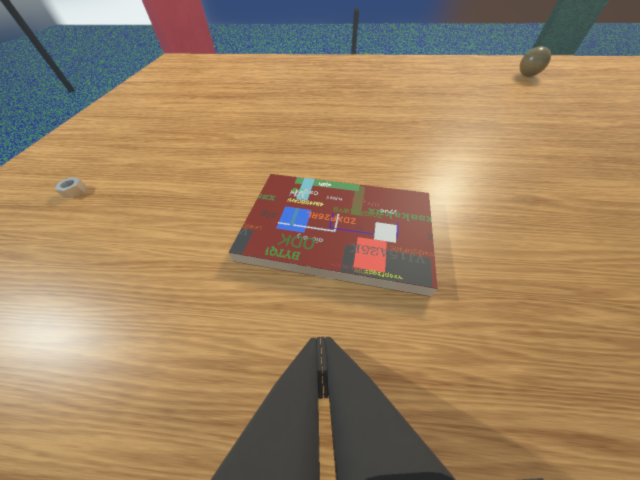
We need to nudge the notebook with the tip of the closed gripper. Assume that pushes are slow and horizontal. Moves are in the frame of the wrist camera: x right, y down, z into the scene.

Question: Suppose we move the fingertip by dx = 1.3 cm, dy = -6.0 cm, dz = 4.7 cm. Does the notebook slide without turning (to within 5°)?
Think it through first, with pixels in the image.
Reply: The push goes from (321, 347) to (336, 246).
In the image, it goes mostly up.
The center of mass is at (337, 225).
The push's line passes through the center of mass.
Pushing up, through the center of mass, slides it with almost no turn.
Answer: Yes
